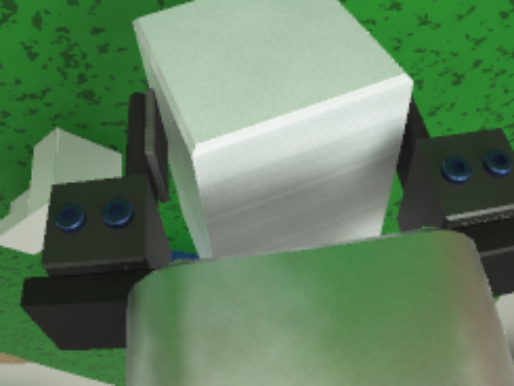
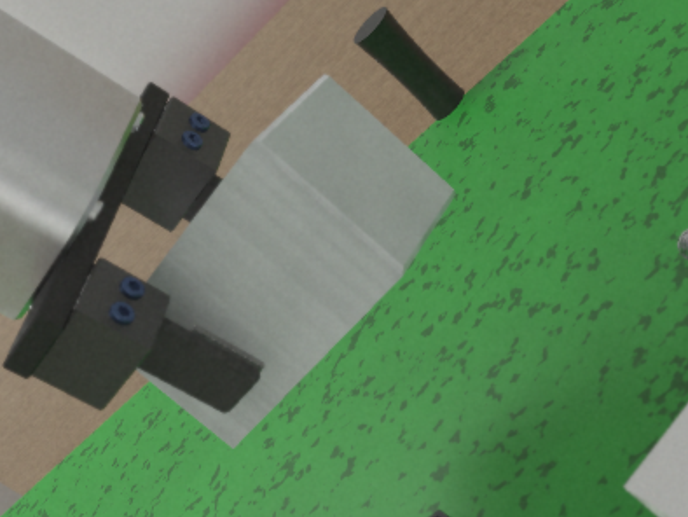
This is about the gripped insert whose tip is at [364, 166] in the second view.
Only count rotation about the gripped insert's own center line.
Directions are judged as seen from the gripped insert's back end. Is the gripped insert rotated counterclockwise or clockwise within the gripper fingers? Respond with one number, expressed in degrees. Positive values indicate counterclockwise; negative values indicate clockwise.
+16
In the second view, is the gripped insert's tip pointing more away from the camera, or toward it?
Toward
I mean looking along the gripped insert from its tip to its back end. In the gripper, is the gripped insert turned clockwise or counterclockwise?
Clockwise
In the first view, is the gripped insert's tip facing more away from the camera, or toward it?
Away
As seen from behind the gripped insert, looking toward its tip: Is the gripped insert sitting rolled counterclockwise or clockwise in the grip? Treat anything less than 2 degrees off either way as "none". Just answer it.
Counterclockwise
